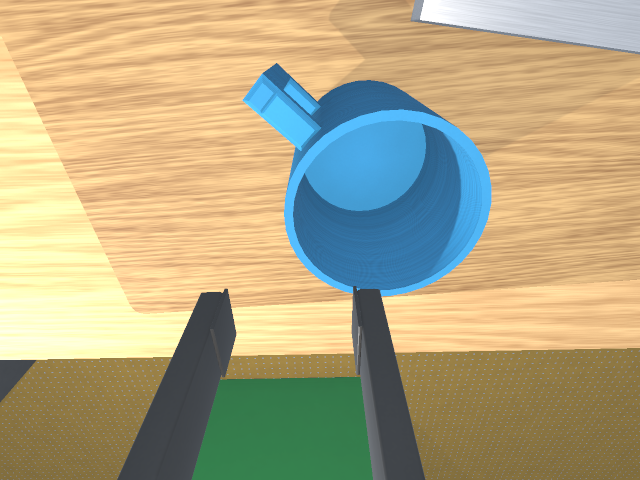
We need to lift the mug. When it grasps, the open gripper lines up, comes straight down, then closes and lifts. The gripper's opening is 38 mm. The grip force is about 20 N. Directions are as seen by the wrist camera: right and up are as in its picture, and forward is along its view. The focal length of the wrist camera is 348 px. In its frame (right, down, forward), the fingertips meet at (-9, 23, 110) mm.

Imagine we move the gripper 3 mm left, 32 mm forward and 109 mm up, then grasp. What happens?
The fingers miss it, and close on air.

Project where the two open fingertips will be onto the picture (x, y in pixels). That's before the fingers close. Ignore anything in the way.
(245, 29) and (338, 27)

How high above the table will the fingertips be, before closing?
38 mm

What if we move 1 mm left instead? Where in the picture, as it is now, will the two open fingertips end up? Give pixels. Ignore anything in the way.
(229, 312) and (349, 309)

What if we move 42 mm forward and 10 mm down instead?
(256, 314) and (343, 312)

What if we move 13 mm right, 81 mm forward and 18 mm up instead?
(293, 248) and (362, 247)

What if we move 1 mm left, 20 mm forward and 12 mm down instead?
(242, 332) and (343, 330)

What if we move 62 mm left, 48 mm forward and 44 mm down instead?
(123, 387) and (206, 385)

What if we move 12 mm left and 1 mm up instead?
(194, 307) and (313, 305)
